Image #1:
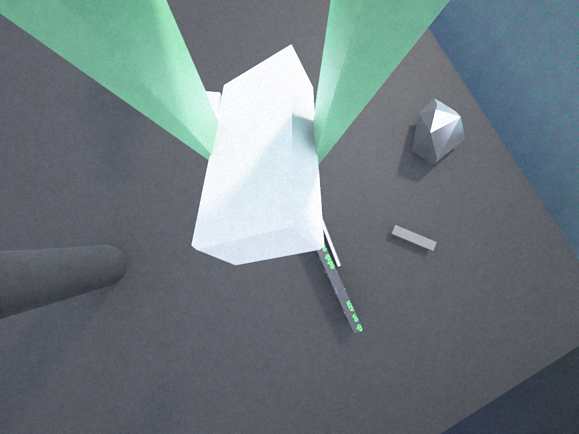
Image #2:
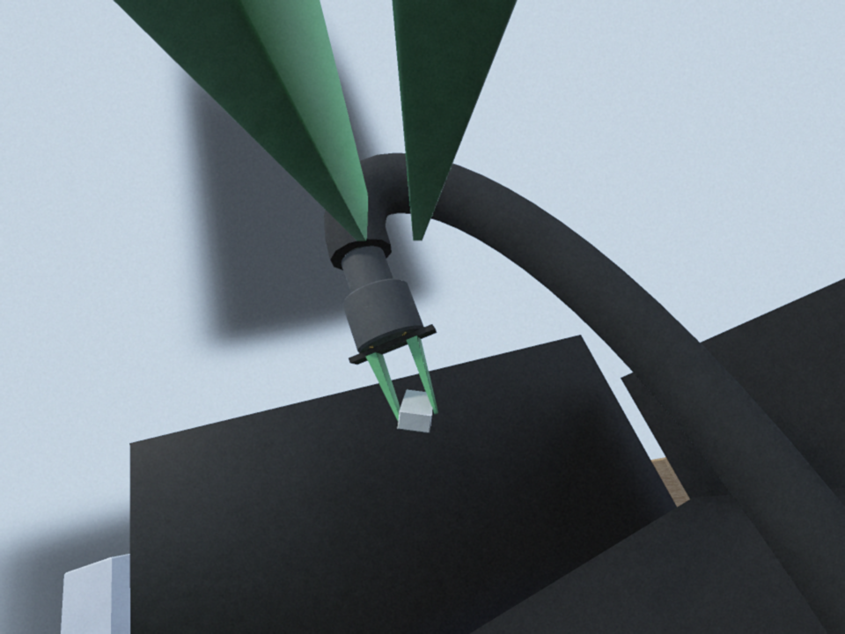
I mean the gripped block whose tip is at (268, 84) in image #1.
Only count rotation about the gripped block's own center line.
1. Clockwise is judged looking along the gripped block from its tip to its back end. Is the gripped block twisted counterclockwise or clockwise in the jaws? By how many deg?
clockwise, 29°
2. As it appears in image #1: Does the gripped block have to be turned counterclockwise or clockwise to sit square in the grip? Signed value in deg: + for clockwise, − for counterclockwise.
+29
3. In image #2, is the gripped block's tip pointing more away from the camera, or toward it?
toward
